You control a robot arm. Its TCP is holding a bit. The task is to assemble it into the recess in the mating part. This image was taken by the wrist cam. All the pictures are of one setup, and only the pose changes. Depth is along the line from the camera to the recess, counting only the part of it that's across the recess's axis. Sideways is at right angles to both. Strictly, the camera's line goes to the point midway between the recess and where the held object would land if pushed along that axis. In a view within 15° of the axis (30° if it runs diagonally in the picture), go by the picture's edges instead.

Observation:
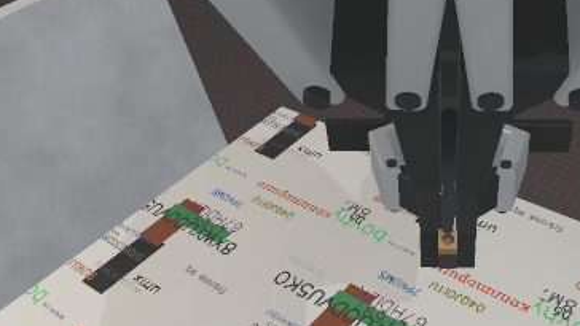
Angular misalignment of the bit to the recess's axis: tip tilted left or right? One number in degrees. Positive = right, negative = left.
0

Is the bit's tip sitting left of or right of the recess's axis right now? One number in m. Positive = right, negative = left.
0.000

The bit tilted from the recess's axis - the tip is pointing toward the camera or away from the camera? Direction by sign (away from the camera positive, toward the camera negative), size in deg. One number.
0

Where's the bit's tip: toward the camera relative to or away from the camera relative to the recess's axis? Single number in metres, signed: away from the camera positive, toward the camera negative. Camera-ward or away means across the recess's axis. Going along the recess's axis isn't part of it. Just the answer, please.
0.000

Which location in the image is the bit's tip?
(448, 228)

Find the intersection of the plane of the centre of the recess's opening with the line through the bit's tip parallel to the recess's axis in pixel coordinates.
(447, 239)

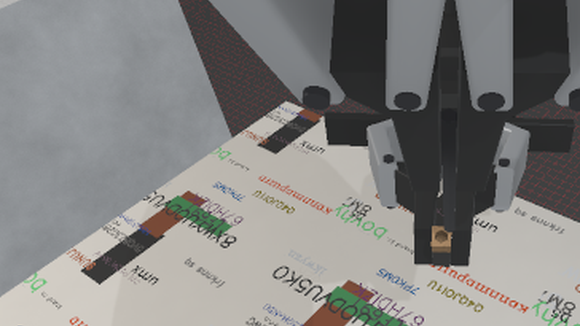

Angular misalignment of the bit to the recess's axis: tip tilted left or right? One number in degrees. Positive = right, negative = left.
0

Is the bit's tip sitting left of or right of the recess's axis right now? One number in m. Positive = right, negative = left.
0.003

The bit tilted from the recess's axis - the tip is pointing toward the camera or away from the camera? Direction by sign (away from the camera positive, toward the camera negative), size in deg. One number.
1

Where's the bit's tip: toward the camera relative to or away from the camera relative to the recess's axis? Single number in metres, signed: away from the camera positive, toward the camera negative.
0.001

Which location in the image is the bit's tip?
(449, 227)

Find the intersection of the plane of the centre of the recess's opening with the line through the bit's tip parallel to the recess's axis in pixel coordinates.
(449, 234)

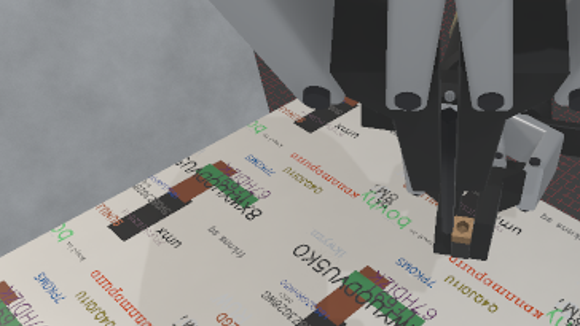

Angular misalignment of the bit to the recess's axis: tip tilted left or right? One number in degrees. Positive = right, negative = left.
0

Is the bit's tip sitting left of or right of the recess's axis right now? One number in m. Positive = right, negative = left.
-0.005

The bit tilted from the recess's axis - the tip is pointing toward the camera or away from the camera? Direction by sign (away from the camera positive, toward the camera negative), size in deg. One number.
0

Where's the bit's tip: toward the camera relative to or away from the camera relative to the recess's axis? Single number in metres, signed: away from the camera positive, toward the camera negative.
-0.003

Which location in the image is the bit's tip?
(447, 228)

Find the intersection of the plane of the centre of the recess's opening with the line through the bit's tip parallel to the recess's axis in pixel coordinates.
(447, 234)

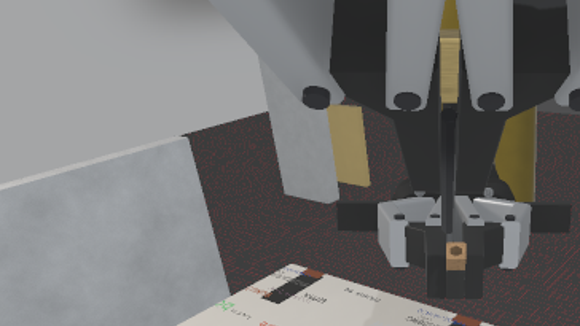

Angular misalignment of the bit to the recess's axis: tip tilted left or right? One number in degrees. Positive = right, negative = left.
0

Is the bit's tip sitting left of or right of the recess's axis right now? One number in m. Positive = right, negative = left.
-0.003

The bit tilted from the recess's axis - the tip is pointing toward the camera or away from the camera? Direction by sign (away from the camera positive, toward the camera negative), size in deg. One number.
21

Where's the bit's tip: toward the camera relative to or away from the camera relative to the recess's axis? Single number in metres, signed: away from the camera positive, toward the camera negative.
0.001

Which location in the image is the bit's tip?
(447, 228)

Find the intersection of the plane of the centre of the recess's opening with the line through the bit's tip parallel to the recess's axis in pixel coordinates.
(447, 248)

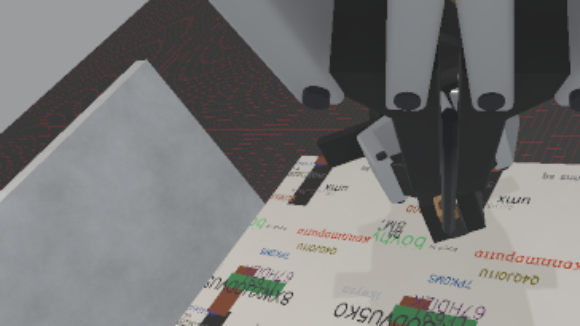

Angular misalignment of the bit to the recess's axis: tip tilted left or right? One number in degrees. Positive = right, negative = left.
-11

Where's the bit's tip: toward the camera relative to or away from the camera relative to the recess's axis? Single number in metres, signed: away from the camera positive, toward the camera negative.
-0.010

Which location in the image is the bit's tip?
(448, 228)

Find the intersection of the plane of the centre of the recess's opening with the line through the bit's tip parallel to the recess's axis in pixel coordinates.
(450, 232)

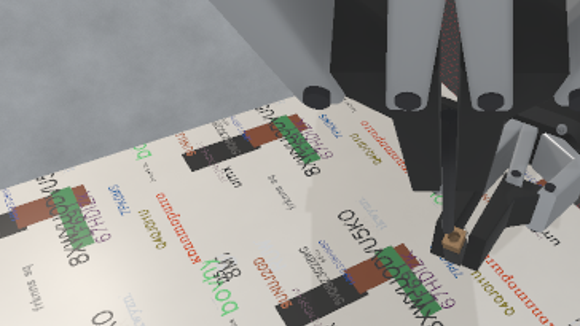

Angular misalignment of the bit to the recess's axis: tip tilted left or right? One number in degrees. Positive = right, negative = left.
-3

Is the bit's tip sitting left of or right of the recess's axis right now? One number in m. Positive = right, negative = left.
-0.002

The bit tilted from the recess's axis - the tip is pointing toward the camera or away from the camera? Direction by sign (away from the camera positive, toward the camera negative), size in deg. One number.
-1

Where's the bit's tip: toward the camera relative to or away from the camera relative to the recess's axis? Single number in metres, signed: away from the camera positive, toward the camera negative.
-0.003

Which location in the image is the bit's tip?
(448, 228)

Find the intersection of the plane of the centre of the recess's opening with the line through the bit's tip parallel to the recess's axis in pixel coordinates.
(450, 245)
